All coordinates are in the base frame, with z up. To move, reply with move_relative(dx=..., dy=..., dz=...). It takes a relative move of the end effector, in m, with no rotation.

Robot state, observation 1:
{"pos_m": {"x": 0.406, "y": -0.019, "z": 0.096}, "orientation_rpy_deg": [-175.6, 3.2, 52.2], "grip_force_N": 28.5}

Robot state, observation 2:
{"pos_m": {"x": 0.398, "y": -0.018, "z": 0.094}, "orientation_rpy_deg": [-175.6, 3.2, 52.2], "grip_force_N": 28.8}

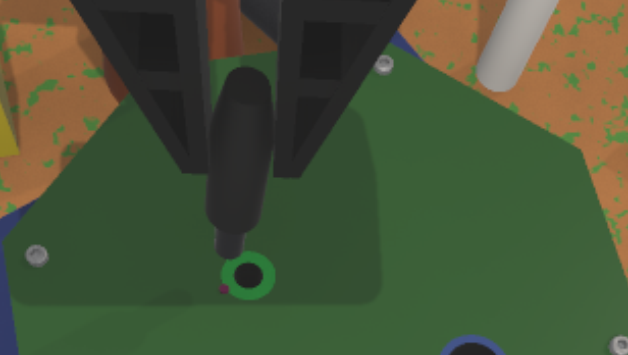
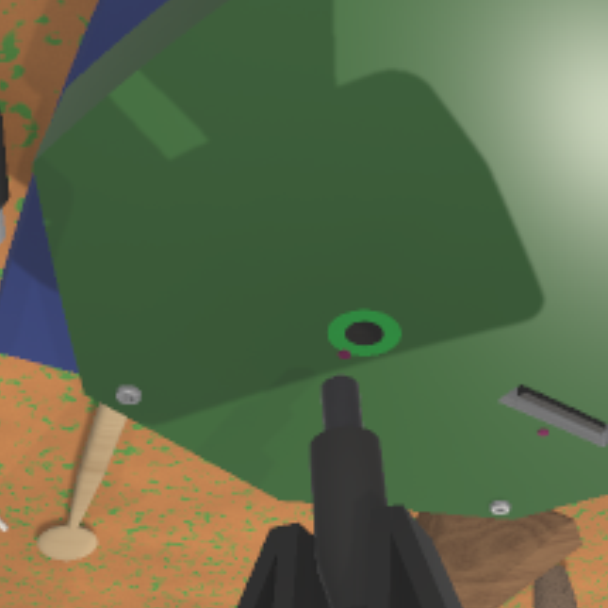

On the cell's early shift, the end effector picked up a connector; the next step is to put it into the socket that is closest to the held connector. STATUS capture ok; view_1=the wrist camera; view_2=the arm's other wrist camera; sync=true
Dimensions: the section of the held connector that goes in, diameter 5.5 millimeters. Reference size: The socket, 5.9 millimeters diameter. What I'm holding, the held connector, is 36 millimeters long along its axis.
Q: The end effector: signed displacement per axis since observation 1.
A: {"x": -0.008, "y": 0.001, "z": -0.002}
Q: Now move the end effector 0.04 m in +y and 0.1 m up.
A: move_relative(dx=0.000, dy=0.040, dz=0.100)
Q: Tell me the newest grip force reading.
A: 28.8 N
